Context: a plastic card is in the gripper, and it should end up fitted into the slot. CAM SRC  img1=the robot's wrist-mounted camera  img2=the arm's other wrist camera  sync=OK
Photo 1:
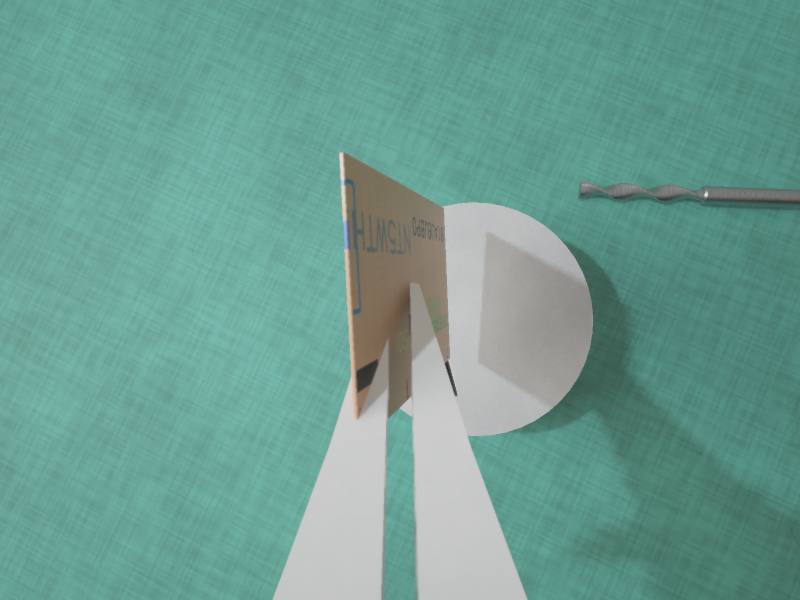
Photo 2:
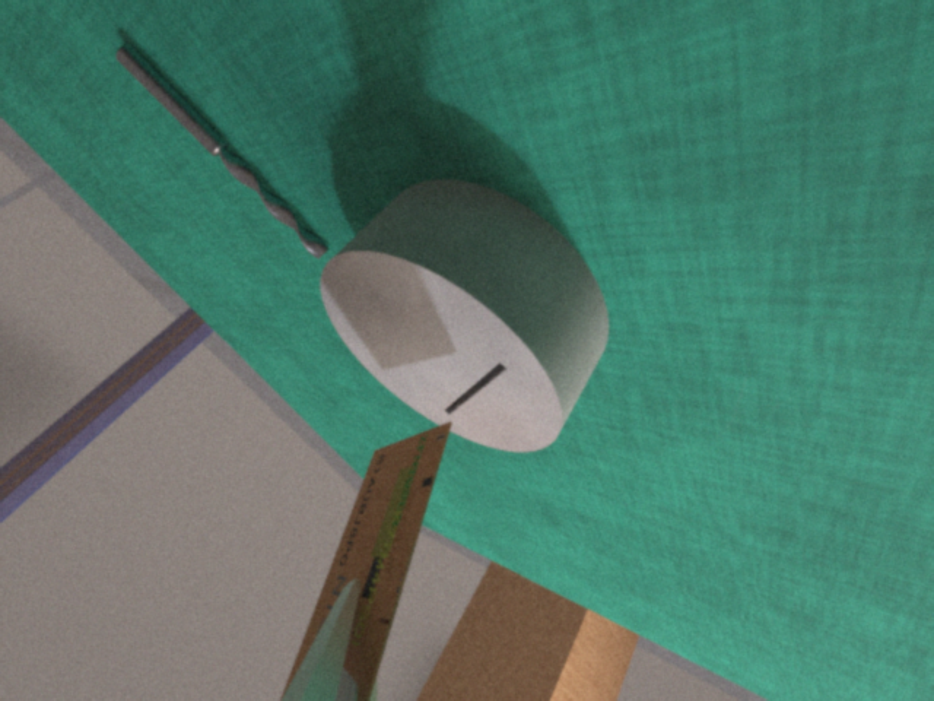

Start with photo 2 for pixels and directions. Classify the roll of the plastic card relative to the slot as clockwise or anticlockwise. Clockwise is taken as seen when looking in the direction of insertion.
clockwise

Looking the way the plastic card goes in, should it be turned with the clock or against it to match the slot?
Against it

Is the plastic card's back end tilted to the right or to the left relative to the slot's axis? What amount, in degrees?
16 degrees right

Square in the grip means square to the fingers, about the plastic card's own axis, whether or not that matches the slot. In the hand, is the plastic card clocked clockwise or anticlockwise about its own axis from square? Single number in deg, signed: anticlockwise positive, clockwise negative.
+3

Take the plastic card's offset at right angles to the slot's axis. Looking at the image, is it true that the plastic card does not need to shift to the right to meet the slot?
No

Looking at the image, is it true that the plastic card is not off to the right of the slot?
Yes

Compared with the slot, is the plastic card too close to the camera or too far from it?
Too far

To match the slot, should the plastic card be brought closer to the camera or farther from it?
Closer
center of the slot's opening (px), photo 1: (436, 328)
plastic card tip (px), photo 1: (446, 283)
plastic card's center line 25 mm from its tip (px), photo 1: (429, 287)
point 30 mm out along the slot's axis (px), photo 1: (438, 326)
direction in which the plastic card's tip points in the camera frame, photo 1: [0.30, -0.07, 0.95]
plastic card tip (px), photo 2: (408, 437)
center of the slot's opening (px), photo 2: (470, 392)
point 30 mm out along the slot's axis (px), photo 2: (420, 465)
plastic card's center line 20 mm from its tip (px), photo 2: (389, 494)
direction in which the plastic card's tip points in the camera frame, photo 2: [0.25, -0.82, 0.51]
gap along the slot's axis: 21 mm
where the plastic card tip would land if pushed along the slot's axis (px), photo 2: (442, 391)
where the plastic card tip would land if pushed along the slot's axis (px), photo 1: (444, 290)

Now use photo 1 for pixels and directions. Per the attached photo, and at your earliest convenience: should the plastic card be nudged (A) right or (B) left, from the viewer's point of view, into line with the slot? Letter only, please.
B
